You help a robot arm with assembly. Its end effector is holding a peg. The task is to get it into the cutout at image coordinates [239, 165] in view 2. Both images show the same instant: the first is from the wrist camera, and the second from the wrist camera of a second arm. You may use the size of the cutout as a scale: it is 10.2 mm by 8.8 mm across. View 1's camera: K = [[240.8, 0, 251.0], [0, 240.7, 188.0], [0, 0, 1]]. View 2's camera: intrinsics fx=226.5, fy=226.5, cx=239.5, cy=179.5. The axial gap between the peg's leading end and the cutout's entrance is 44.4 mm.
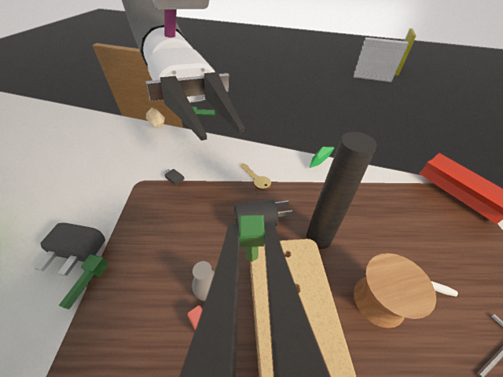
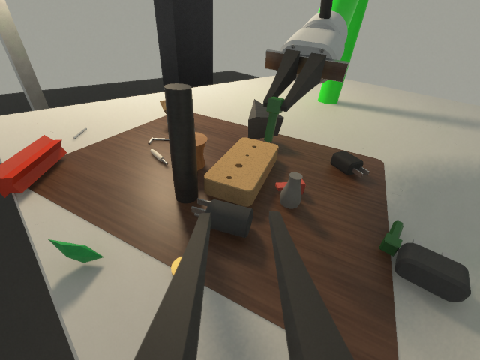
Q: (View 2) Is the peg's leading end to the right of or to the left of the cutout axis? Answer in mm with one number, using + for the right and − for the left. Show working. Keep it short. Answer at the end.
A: Tip at (268, 140), cutout at (239, 165)
Gap along the axis ≈ 44.4 mm
Pushed straight in, it lands at (262, 175)
Its miss has a component of 24.8 px to the right
Scale that way ≈ 0.84 px/mm
Offset = 24.8 / 0.84 = 29.5 mm
Answer: 29.5
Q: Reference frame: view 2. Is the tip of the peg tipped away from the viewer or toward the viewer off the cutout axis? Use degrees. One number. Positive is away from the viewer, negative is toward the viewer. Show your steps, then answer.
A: If it were straight, the peg would be seen about 66° from end-on
It's seen about 73° from end-on
Its rear end leans 73 - 66 = 7° away from the viewer, so its tip points toward the viewer
Answer: -7
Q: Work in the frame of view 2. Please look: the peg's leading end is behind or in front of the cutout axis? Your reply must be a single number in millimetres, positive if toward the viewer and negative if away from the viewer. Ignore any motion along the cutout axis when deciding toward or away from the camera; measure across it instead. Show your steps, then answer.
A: View 2: tip at (268, 140), cutout at (239, 165)
View 1: tip at (252, 255), cutout at (294, 288)
Let g be the gap along the axis, d the offset away from view 2's camera, and s the offset to the right in view 2
s ≈ 29.4 mm
In view 2 it looks 28.4 mm out along the axis: 0.86 g + 0.52 d - 0.03 s = 28.4
In view 1 it looks 6.9 mm out along the axis: 0.38 g - 0.62 d - 0.69 s = 6.9
Solving: g = 44.2 mm, d = -16.8 mm
Answer: 16.8
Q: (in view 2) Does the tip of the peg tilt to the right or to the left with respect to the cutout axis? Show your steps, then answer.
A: Tip at (268, 140)
30 mm back along its center line: (274, 111)
If it were straight, that would be at (272, 112)
The difference has a component of 2.1 px to the right
At about 1.03 px/mm, that's 2.1 / 1.03 = 2.0 mm
Its rear end leans asin(2.0 / 30) = 4° that way, so its tip points to the left
Answer: left
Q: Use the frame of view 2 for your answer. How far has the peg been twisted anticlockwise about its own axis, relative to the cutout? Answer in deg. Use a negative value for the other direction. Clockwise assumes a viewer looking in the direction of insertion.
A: -4
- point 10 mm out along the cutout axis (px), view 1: (296, 283)
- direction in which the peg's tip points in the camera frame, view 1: [0.01, 0.58, 0.82]
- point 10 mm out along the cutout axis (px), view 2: (239, 158)
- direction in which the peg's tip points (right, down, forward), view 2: [-0.15, 0.87, 0.48]
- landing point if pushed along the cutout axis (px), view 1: (251, 281)
